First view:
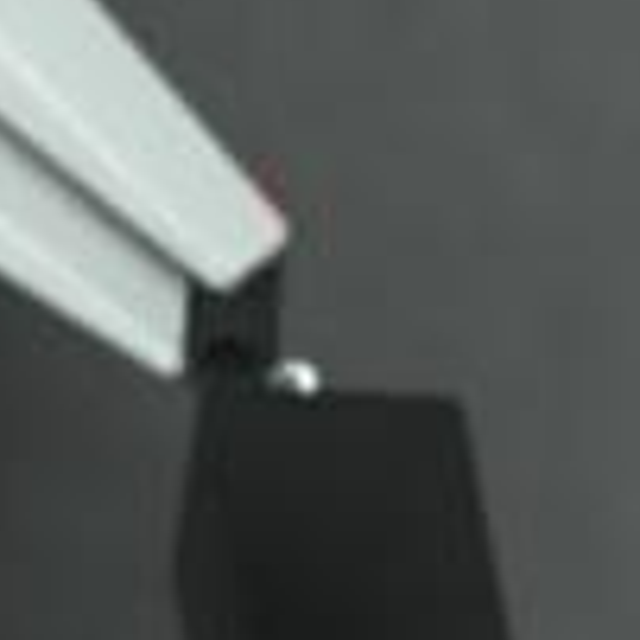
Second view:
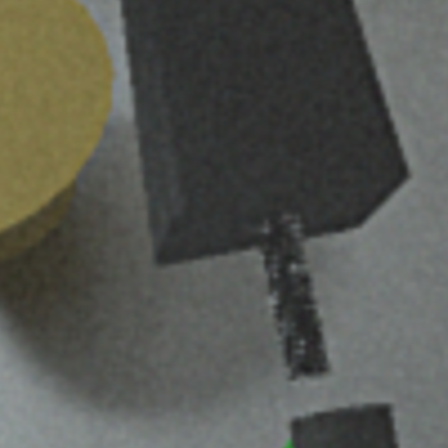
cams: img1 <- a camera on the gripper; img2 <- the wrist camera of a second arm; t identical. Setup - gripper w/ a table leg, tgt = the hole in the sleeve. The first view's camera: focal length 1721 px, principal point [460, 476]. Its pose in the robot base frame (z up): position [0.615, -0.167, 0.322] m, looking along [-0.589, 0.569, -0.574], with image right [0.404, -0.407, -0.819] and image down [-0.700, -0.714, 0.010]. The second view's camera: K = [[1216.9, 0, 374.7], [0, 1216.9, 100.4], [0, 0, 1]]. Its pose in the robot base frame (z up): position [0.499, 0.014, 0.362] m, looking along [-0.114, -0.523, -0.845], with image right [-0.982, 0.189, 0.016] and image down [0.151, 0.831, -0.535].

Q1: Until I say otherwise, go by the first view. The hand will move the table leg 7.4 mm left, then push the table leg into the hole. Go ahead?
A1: Not yet. Swing the table leg's tail end 8° left, pivoting on its leading end. Then make that move, and push it straight in.
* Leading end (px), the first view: [291, 382]
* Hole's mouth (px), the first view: [229, 362]
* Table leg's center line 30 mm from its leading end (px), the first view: [327, 558]
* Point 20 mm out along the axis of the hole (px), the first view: [223, 475]
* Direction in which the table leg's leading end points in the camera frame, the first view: [-0.20, -0.65, 0.73]
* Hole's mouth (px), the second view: [339, 412]
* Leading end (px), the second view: [311, 381]
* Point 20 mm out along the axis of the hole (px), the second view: [311, 237]
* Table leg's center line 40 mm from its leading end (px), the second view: [242, 70]
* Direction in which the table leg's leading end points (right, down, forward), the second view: [0.23, 0.93, -0.27]
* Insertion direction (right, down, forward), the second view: [0.17, 0.97, -0.16]
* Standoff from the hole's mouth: 3.5 mm
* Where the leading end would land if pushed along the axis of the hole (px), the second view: [316, 411]
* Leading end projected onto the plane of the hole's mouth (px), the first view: [291, 364]

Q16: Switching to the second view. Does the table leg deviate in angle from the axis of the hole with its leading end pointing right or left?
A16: Right
